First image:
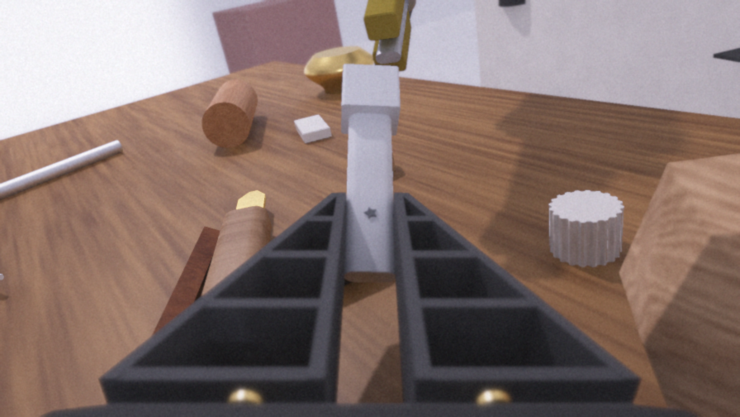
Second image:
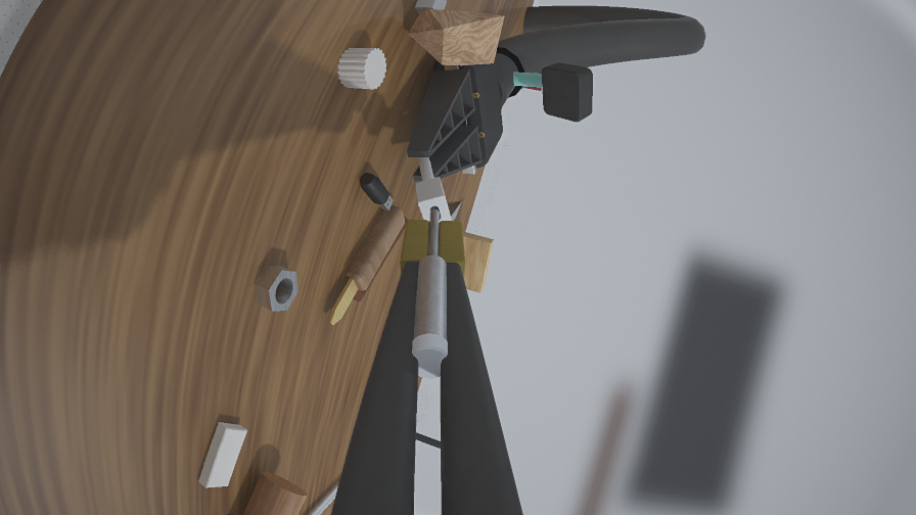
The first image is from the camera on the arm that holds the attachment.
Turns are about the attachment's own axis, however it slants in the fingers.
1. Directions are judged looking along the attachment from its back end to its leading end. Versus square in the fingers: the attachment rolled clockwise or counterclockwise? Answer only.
Clockwise
